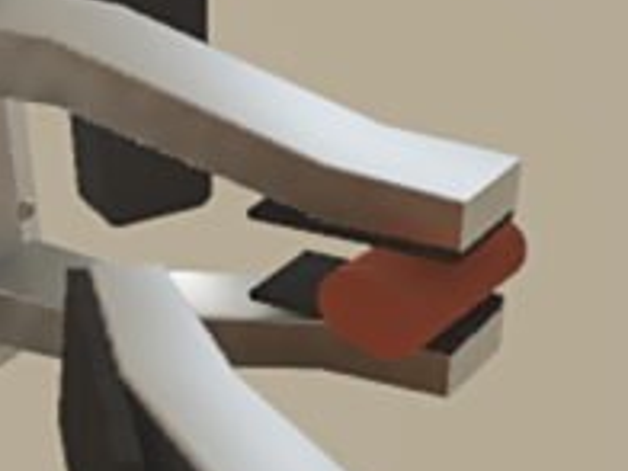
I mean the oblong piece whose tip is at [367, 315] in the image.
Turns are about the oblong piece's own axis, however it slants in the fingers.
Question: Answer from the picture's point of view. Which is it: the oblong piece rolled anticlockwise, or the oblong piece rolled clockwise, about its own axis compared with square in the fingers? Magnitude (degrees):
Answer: clockwise, 17.7°
